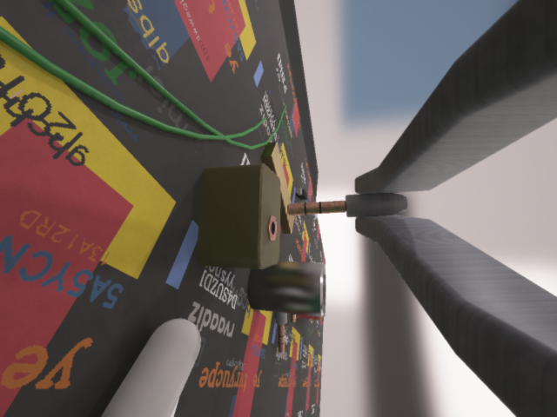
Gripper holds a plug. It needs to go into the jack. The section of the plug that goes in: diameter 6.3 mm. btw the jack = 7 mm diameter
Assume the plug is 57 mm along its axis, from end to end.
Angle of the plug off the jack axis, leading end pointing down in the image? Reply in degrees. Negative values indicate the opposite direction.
3
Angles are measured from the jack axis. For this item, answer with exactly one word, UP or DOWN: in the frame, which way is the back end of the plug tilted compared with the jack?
UP
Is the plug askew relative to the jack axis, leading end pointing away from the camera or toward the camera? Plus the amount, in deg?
Toward, 5 degrees
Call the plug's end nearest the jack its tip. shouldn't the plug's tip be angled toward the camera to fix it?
no
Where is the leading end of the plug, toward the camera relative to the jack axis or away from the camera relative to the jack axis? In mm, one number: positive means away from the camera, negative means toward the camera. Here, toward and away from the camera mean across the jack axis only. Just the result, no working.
3
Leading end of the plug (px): (287, 209)
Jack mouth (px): (273, 228)
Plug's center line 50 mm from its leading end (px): (388, 203)
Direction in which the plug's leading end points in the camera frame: [-0.98, 0.06, 0.19]
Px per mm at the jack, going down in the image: 1.9
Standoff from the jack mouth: 7 mm
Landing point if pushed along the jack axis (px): (274, 210)
